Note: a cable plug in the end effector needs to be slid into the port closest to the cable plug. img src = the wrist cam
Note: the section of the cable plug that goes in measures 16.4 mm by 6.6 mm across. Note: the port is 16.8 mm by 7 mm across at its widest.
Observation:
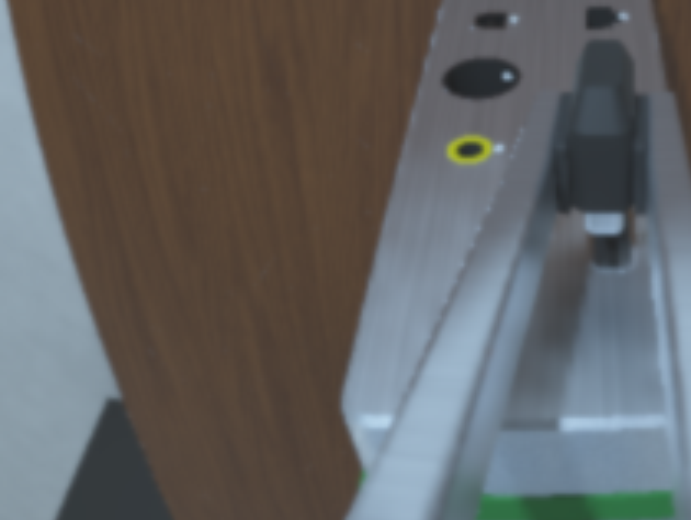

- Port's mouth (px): (612, 238)
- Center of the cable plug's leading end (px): (605, 203)
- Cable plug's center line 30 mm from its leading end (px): (602, 68)
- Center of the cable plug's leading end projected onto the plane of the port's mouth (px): (606, 235)
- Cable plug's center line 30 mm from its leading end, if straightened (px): (602, 64)
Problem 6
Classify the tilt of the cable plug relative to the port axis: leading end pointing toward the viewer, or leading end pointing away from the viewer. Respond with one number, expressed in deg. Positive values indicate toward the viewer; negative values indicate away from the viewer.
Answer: -2
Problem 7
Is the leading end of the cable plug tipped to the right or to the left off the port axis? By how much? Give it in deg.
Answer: 0°
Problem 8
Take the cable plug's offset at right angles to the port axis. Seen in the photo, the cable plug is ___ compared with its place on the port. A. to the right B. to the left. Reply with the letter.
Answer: B
